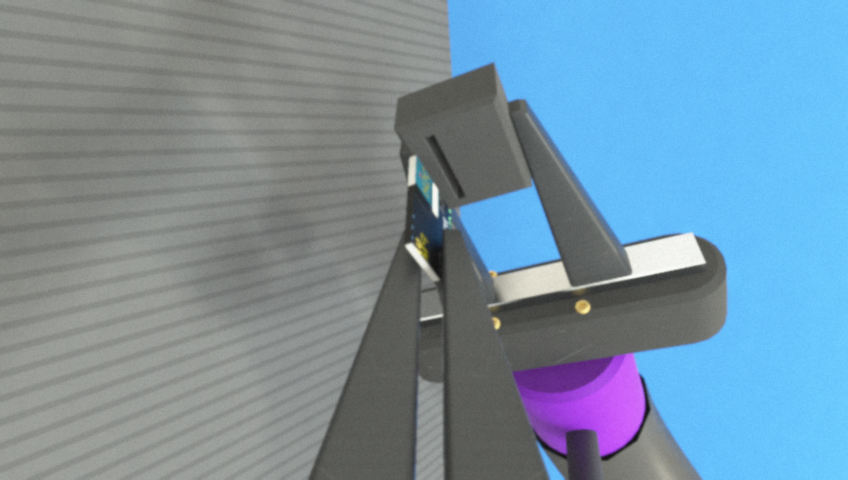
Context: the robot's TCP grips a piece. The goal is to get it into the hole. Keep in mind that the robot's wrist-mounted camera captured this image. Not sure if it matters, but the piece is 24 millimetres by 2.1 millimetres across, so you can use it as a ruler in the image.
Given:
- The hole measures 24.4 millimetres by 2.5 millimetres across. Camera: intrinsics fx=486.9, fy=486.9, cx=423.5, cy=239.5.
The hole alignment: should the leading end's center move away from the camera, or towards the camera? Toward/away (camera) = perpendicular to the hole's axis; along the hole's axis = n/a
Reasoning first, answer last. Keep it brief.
Leading end at (431, 185), hole at (446, 169)
Gap along the axis ≈ 0.5 mm
Pushed straight in, it lands at (431, 184)
Its miss has a component of 15.2 px away from the camera
Scale that way ≈ 2.61 px/mm
Offset = 15.2 / 2.61 = 5.8 mm
Final answer: Towards
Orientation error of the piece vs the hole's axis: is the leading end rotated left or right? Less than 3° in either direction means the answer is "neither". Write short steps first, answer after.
Leading end at (431, 185)
30 mm back along its center line: (430, 266)
If it were straight, that would be at (427, 266)
The difference has a component of 2.4 px right
At about 3.97 px/mm, that's 2.4 / 3.97 = 0.6 mm
Its tail end leans asin(0.6 / 30) = 1° that way, so its leading end points left
Final answer: neither
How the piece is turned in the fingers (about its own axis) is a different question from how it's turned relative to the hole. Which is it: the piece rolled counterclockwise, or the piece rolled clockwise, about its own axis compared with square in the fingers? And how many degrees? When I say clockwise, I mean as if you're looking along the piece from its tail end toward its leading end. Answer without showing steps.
26° counterclockwise
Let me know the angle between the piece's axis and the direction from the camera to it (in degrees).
42
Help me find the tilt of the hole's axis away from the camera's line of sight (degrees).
41
